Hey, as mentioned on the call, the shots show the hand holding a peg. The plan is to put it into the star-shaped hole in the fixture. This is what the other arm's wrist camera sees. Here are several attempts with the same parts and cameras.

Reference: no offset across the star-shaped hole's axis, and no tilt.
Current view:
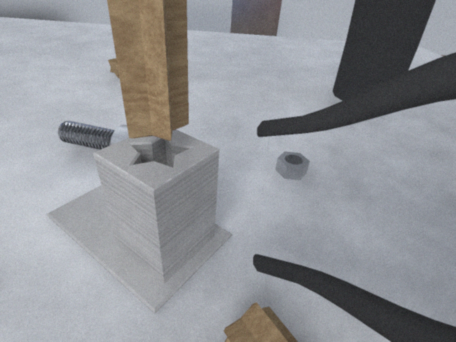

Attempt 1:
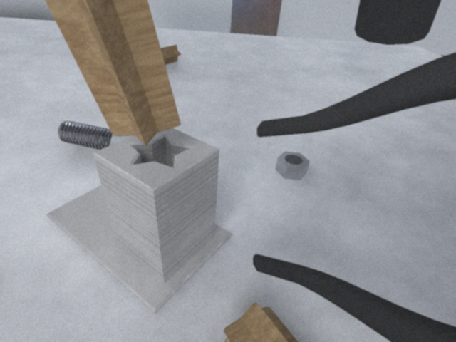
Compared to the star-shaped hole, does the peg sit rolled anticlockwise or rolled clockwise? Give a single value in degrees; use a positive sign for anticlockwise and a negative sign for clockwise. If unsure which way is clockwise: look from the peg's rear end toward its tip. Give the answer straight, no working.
-27
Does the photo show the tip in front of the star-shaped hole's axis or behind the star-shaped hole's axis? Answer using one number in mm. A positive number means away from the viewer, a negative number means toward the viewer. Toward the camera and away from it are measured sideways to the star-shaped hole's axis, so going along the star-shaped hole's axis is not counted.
-4
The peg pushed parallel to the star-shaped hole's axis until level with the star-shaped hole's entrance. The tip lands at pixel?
(152, 157)

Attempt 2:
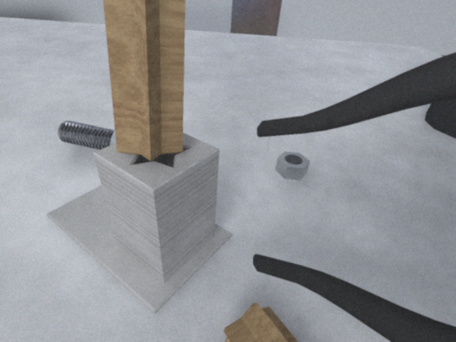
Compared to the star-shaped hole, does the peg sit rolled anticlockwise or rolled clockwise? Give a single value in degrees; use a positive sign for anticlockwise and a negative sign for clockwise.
-22
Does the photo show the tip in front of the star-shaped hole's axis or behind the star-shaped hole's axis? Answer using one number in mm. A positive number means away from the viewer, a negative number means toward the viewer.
-2
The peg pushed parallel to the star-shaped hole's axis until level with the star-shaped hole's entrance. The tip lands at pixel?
(151, 154)

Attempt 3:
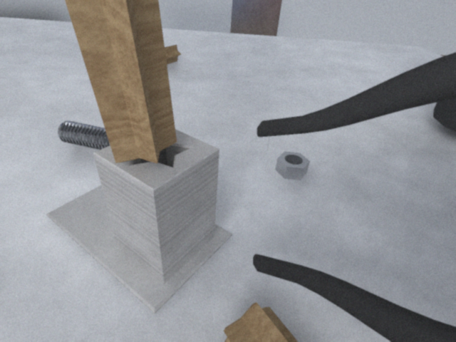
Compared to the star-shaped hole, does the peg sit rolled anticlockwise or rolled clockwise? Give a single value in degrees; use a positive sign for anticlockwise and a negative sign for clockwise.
0
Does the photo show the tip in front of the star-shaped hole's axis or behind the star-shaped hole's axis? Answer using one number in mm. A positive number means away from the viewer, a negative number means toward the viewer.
-4
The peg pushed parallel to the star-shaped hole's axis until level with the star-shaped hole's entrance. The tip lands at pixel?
(145, 156)

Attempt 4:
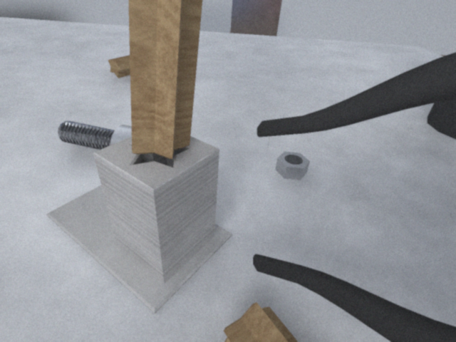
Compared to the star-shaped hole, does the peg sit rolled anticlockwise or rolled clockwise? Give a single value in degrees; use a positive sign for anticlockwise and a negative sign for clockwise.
-1
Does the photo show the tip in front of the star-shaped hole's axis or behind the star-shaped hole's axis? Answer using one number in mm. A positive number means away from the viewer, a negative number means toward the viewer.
0
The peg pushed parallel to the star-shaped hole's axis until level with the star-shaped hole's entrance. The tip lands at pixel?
(158, 150)

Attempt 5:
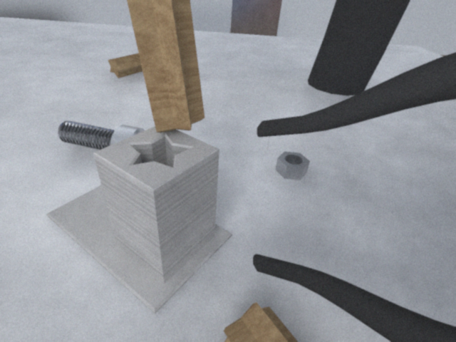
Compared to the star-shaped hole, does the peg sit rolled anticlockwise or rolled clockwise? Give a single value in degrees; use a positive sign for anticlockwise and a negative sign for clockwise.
0
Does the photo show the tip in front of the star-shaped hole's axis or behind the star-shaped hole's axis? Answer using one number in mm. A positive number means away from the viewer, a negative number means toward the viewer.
16
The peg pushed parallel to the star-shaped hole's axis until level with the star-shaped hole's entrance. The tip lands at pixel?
(178, 129)

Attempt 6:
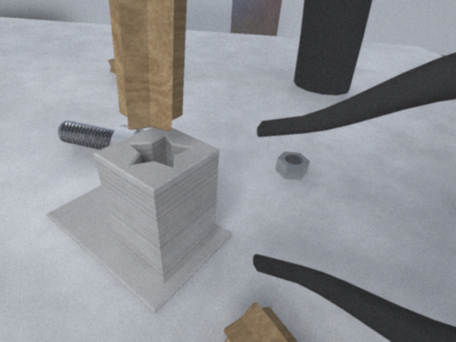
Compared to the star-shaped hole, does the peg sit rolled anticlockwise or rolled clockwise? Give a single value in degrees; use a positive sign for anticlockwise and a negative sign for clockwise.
11
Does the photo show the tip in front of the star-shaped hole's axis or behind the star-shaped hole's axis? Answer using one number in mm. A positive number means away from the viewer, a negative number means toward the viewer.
2
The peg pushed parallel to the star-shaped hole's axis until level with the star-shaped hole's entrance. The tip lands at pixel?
(154, 147)

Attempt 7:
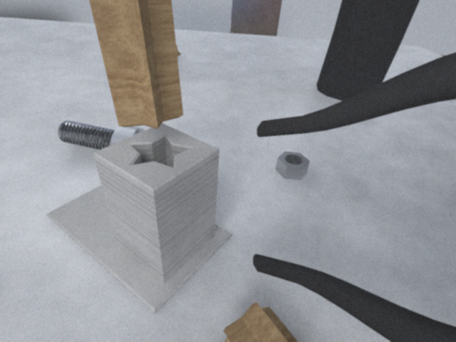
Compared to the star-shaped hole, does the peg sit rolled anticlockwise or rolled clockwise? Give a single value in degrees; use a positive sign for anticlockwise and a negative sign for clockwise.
-10
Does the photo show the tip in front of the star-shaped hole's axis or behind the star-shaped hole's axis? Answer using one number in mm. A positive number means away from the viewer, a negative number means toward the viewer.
2
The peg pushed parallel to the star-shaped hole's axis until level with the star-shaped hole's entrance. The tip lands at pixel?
(153, 147)
